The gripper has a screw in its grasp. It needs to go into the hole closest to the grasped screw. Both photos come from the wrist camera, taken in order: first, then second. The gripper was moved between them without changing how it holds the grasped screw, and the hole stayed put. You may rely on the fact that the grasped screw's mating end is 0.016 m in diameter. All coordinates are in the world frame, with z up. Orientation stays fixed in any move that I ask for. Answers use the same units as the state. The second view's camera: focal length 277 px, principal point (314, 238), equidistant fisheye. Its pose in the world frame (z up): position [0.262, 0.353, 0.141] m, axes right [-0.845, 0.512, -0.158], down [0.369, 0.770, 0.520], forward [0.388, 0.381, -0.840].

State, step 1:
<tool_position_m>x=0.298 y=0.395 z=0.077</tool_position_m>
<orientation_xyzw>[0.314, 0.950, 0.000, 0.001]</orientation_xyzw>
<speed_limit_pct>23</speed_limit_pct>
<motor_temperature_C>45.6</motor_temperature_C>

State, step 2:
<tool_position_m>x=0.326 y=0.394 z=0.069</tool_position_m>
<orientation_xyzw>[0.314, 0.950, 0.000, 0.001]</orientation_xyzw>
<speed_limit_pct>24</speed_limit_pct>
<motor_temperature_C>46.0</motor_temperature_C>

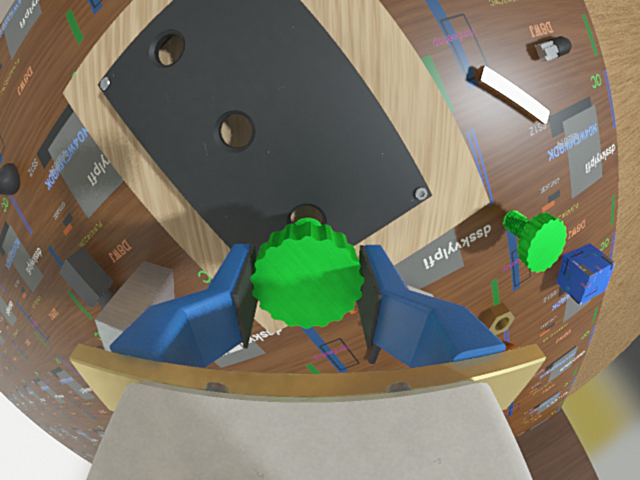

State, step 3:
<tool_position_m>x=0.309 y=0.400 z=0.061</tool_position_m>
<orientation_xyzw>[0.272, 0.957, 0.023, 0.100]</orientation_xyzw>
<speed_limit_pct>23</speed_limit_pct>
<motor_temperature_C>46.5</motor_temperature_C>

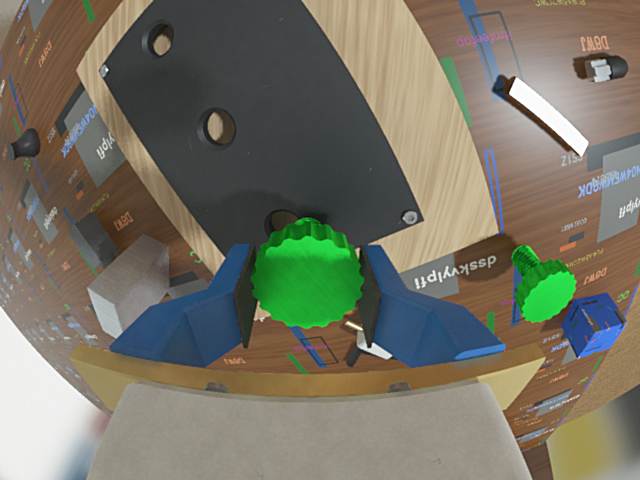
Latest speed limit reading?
23%
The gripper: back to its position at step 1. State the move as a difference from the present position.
x=-0.011 y=-0.005 z=0.016
